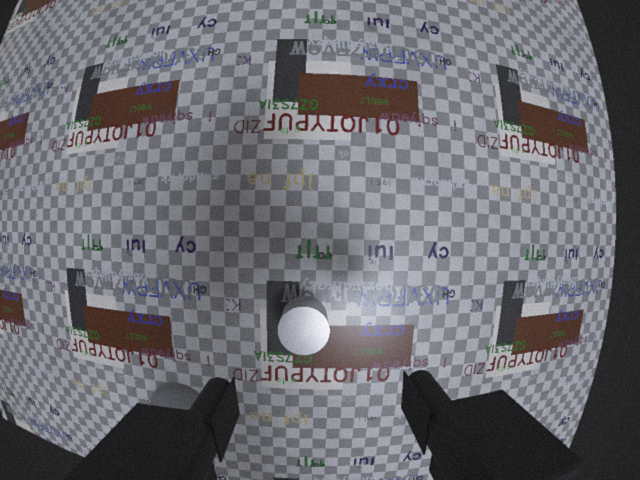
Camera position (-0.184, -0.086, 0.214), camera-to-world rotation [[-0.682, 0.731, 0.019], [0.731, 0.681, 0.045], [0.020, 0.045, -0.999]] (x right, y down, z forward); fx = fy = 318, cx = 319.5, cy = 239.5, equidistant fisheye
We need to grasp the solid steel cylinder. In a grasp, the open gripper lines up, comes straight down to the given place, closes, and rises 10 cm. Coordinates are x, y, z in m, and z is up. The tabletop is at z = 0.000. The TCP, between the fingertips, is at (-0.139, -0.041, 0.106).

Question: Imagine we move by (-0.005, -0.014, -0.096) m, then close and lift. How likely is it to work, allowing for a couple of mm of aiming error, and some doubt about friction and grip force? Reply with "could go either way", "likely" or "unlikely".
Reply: could go either way

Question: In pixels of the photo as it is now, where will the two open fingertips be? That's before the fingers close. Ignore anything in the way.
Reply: (259, 304) and (355, 301)

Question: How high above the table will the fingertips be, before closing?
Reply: 0.010 m

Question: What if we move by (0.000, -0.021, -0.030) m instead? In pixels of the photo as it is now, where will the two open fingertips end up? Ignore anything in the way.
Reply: (217, 335) and (355, 333)

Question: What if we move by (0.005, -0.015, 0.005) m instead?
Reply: (196, 382) and (369, 382)

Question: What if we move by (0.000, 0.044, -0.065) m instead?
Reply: (318, 386) and (421, 377)
